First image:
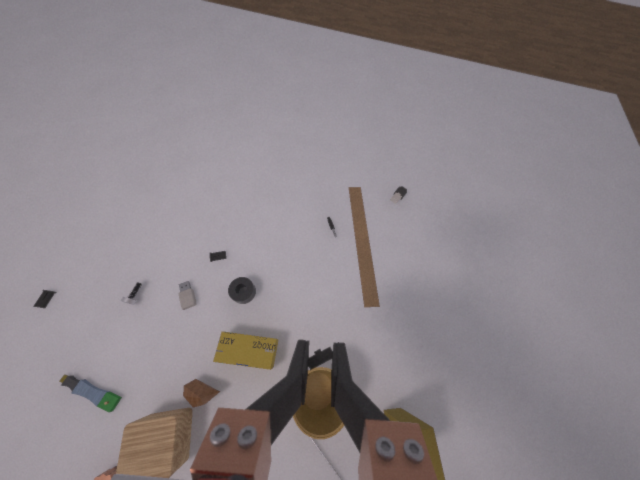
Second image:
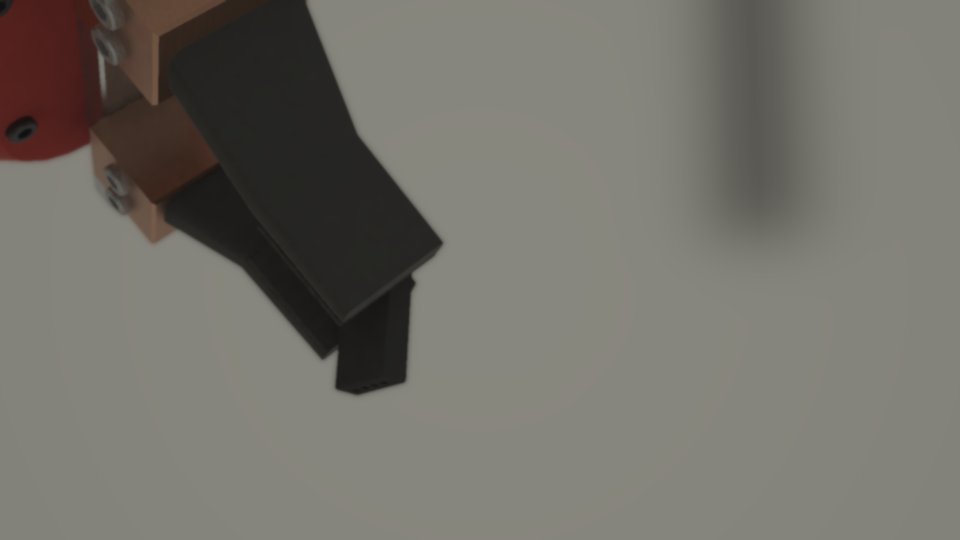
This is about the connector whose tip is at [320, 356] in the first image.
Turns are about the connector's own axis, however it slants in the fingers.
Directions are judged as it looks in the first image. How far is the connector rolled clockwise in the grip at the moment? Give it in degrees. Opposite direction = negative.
-29

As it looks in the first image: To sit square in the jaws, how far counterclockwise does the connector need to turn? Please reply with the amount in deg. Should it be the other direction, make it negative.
-29
